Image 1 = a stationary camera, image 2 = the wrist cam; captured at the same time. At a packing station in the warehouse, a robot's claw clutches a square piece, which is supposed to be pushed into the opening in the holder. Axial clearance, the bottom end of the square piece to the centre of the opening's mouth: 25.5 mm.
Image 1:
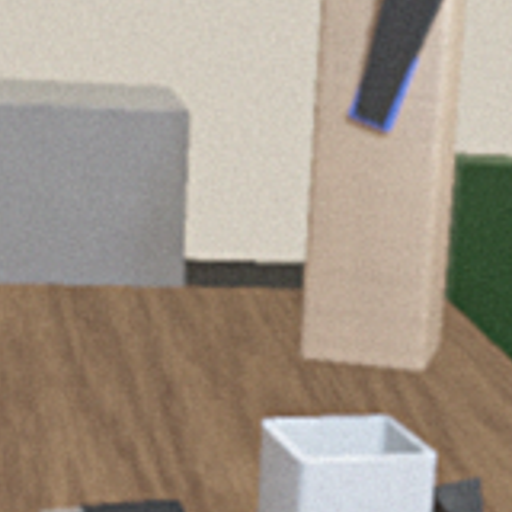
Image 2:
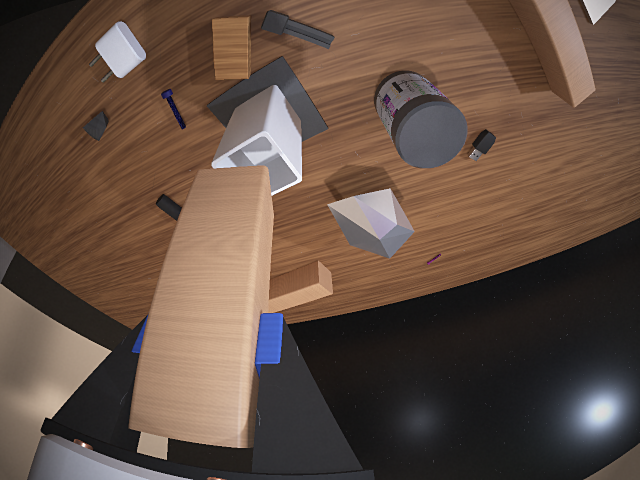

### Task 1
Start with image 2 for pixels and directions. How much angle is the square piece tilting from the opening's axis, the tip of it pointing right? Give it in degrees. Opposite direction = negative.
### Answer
0
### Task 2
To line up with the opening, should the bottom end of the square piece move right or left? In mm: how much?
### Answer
8 mm right
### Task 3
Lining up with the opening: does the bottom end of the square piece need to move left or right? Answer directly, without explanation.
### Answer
right
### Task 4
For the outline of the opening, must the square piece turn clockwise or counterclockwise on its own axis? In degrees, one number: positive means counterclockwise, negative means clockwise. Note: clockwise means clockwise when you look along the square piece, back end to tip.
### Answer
+30
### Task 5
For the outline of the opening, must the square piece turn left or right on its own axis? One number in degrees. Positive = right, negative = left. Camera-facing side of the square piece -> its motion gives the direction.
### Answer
-30
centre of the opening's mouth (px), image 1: [347, 437]
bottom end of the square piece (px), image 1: [371, 349]
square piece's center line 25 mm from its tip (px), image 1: [376, 266]
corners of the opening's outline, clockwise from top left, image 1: [269, 422], [384, 418], [428, 453], [307, 458]
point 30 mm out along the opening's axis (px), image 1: [354, 338]
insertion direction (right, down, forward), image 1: [-0.07, 0.96, 0.25]
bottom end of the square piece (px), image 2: [236, 195]
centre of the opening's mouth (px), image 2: [256, 171]
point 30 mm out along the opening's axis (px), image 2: [250, 206]
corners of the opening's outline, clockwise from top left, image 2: [214, 165], [264, 134], [298, 179], [251, 202]
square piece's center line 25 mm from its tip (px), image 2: [229, 231]
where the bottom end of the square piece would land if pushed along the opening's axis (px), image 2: [243, 167]
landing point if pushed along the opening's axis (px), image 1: [365, 432]
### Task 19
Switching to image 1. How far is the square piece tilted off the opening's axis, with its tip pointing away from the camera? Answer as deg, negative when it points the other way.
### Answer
0
